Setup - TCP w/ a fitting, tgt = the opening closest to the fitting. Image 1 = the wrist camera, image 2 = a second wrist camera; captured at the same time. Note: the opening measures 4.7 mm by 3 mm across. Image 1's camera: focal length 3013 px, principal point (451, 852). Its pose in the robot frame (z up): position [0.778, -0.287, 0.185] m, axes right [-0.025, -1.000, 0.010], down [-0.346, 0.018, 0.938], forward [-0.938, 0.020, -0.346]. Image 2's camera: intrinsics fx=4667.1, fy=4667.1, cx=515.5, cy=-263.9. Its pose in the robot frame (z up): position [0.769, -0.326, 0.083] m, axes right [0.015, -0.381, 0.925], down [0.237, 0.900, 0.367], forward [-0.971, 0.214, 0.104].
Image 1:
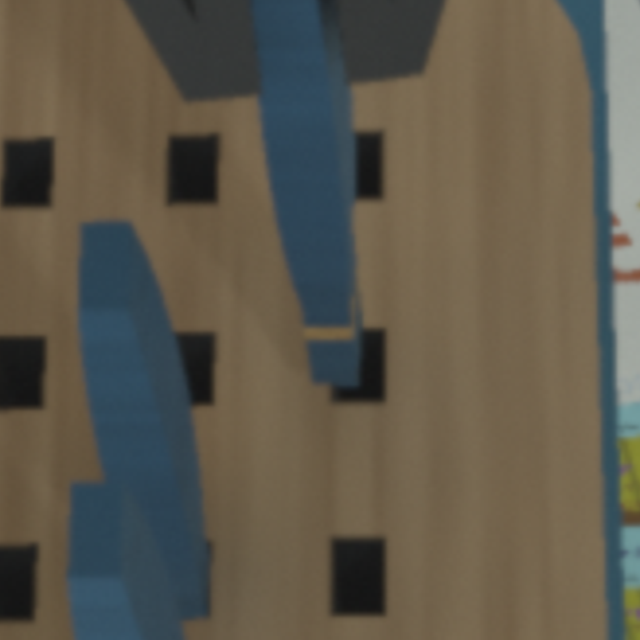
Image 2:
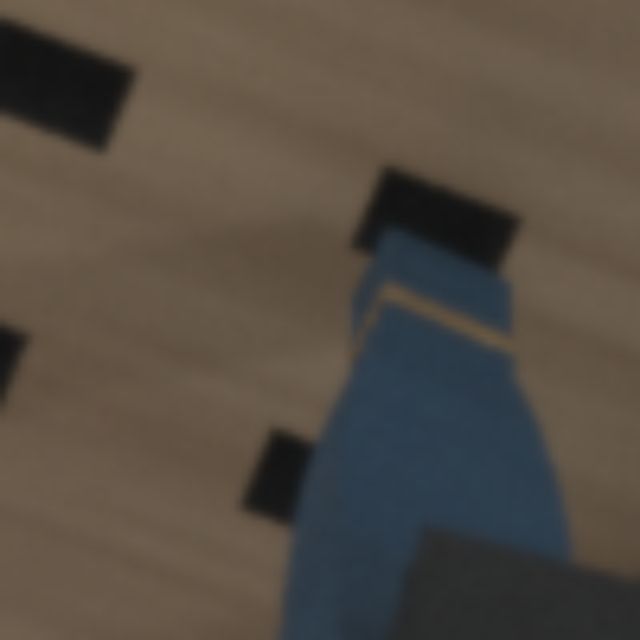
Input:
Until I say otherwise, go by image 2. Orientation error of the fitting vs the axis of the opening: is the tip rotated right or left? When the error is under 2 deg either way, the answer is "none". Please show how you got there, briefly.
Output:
Tip at (432, 286)
10 mm back along its center line: (431, 408)
If it were straight, that would be at (431, 408)
The difference has a component of 0.0 px right
At about 34.6 px/mm, that's 0.0 / 34.6 = 0.0 mm
Its tail end leans asin(0.0 / 10) = 0° that way
So: none
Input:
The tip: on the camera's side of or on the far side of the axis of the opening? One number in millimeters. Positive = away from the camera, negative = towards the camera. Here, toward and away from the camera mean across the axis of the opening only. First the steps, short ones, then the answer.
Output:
Image 2: tip at (432, 286), opening at (436, 232)
Image 1: tip at (337, 352), opening at (358, 365)
Let g be the gap along the axis, d the offset away from image 2's camera, and s the offset to the right in image 2
s ≈ -0.1 mm
In image 2 it looks 1.7 mm out along the axis: 0.34 g + 0.94 d = 1.7
In image 1 it looks 0.8 mm out along the axis: 0.49 g - 0.24 d - 0.83 s = 0.8
Solving: g = 2.0 mm, d = 1.1 mm
So: 1.1
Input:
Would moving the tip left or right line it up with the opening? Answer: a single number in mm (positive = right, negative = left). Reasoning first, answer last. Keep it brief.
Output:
Tip at (432, 286), opening at (436, 232)
Gap along the axis ≈ 2.0 mm
Pushed straight in, it lands at (432, 264)
Its miss has a component of 3.5 px left
Scale that way ≈ 31.89 px/mm
Offset = 3.5 / 31.89 = 0.1 mm
So: 0.1
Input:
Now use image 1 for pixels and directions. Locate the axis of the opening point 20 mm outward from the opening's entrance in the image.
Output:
(336, 163)
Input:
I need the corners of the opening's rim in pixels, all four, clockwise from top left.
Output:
(330, 328), (385, 327), (385, 402), (330, 404)
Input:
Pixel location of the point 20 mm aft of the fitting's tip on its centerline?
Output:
(312, 146)
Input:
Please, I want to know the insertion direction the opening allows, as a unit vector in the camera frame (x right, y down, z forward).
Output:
[0.02, 0.35, 0.94]
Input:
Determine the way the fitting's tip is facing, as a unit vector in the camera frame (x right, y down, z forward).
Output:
[0.02, 0.35, 0.94]
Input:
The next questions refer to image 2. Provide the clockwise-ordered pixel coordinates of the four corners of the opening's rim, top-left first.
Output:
(384, 163), (524, 217), (487, 301), (347, 248)
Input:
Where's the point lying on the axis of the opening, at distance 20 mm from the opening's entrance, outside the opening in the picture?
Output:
(434, 483)
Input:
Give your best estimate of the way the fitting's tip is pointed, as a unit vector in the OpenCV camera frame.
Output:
[-0.01, -0.24, 0.97]
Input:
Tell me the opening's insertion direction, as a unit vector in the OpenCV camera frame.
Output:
[-0.01, -0.24, 0.97]
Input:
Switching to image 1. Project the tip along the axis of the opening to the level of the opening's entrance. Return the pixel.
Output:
(339, 370)
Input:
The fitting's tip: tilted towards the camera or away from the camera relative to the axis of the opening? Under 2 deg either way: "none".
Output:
none
